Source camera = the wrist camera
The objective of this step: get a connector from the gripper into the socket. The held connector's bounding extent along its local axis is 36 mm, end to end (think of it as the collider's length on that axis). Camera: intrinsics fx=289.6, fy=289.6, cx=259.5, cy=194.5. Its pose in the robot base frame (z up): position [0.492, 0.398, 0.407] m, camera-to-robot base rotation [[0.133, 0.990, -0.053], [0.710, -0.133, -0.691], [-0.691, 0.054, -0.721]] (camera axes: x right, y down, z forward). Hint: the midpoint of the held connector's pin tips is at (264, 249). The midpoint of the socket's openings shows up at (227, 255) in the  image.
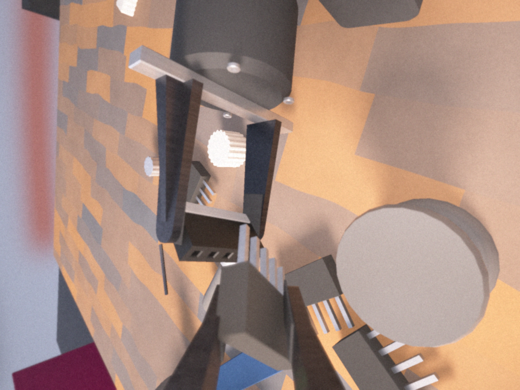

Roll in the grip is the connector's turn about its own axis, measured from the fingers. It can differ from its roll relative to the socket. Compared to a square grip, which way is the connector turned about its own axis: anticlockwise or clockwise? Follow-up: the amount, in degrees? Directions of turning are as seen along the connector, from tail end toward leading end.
Anticlockwise, 26.1°
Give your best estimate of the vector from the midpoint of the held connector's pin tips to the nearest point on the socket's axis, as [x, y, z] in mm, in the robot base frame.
[9.4, -13.2, 4.2]
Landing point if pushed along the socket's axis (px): (254, 230)
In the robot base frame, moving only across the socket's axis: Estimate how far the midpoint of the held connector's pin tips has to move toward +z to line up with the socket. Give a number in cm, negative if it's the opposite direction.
+0.42
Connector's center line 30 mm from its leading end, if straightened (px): (306, 326)
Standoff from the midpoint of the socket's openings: 0.94 cm
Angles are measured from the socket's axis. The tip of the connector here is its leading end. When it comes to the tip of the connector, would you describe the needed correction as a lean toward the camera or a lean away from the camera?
Toward
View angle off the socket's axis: 63.1°
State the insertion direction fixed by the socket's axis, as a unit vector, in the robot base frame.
[-0.78, -0.60, -0.15]
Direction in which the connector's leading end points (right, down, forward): [0.01, -0.74, 0.67]
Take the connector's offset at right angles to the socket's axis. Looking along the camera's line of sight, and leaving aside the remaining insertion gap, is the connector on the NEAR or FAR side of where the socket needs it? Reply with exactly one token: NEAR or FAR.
NEAR
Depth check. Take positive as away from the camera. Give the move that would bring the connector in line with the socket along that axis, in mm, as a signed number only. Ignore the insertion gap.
+9.2
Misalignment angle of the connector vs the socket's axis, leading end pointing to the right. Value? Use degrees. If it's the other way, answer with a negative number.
+25.2
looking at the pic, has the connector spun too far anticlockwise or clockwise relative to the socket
clockwise
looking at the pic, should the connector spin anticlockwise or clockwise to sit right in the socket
anticlockwise
